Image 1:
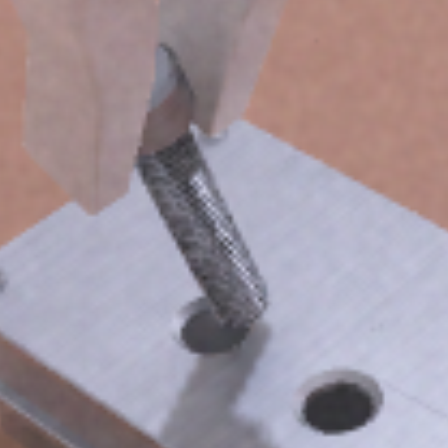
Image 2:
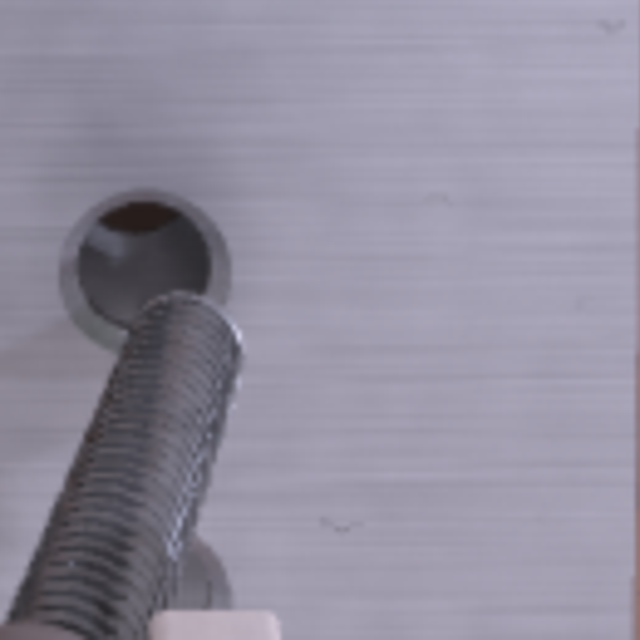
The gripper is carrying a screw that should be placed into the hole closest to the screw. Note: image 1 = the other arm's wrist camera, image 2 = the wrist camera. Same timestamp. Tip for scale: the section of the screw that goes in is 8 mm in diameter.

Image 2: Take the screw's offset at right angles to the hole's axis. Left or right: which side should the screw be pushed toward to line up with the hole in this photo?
left
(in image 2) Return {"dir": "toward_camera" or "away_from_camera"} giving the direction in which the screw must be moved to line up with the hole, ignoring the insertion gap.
{"dir": "toward_camera"}
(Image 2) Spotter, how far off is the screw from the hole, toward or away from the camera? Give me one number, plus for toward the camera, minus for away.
-3.5 mm
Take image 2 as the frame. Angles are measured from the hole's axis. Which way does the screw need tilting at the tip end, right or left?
Left
